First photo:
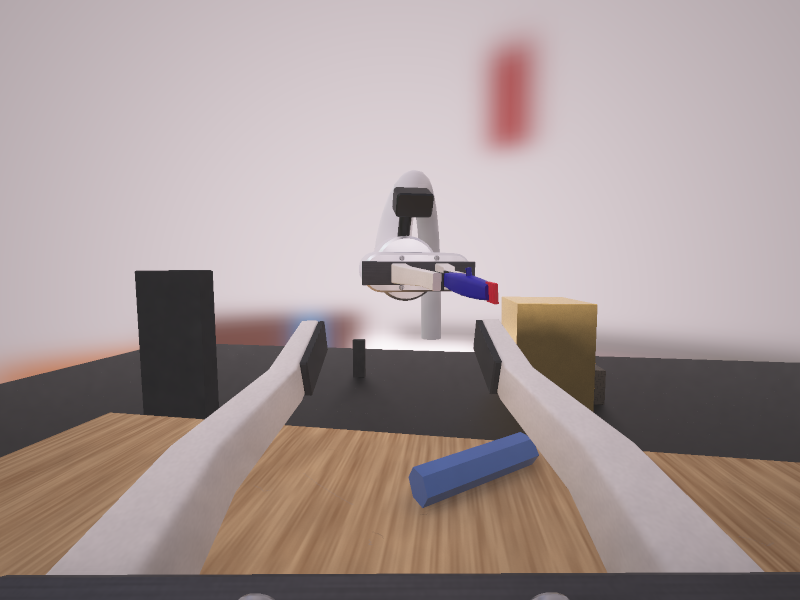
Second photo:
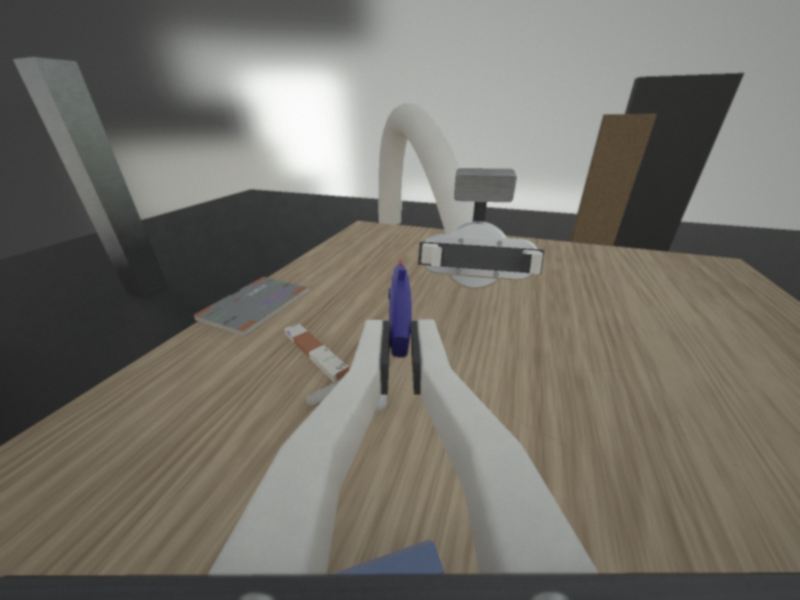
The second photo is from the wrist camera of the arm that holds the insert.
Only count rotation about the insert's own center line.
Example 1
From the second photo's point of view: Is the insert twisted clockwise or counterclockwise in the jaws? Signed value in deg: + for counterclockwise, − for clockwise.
-6.9
